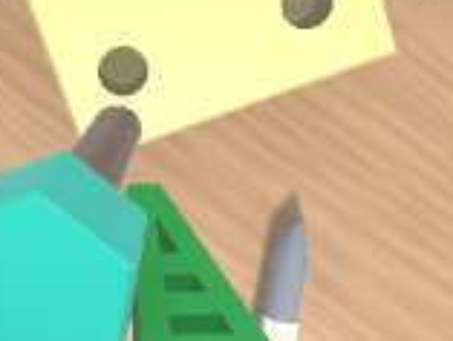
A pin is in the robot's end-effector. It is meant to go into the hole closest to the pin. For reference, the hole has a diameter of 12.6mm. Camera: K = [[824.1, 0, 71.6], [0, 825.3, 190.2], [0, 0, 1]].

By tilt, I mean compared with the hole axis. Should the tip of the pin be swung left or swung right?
It should be swung left.

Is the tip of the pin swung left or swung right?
It's swung right.

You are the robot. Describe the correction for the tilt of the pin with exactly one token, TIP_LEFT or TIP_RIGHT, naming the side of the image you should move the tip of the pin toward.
TIP_LEFT

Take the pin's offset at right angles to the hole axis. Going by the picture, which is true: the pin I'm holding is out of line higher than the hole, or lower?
lower

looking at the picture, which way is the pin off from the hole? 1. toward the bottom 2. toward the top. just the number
1

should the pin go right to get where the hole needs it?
yes

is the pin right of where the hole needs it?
no
